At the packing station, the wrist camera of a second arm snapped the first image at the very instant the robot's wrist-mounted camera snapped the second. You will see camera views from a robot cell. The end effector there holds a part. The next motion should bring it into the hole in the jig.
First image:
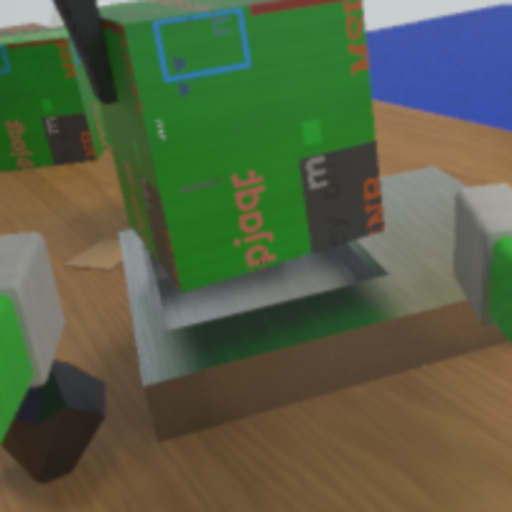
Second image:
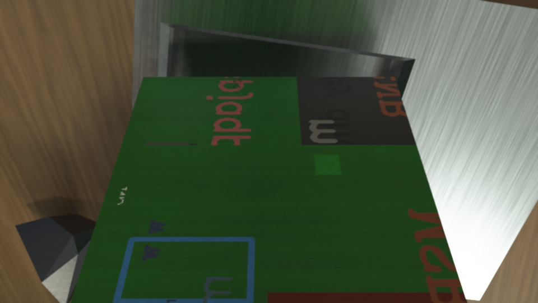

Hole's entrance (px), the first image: (255, 259)
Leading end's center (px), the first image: (250, 228)
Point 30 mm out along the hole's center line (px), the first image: (239, 167)
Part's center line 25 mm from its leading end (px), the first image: (236, 149)
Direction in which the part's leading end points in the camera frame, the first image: [0.09, 0.91, 0.39]
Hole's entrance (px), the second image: (270, 143)
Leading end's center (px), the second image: (268, 172)
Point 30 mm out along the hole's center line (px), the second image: (270, 218)
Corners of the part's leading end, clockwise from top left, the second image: (143, 76), (394, 76), (368, 249), (169, 249)
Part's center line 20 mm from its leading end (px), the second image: (268, 225)
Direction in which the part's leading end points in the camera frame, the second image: [0.00, -0.61, 0.79]
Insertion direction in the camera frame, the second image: [0.00, -0.61, 0.79]
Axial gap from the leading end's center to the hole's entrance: 10.9 mm
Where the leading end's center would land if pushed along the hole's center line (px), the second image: (268, 148)
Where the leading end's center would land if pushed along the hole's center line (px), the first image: (256, 261)

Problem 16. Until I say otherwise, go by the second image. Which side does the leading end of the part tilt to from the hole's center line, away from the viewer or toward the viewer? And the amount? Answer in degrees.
0 degrees

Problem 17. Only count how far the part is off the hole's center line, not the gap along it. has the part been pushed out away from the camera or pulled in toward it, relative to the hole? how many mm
pushed out away from the camera, 1.7 mm

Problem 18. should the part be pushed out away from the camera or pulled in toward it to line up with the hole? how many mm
pulled in toward the camera, 1.7 mm

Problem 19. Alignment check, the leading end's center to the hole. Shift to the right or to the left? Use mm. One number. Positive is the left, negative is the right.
-0.4

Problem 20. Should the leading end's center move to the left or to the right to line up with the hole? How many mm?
0.4 mm right

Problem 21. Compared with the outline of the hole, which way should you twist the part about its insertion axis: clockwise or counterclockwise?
Twist it clockwise.

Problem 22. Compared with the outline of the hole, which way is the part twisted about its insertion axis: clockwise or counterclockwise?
It's twisted counterclockwise.
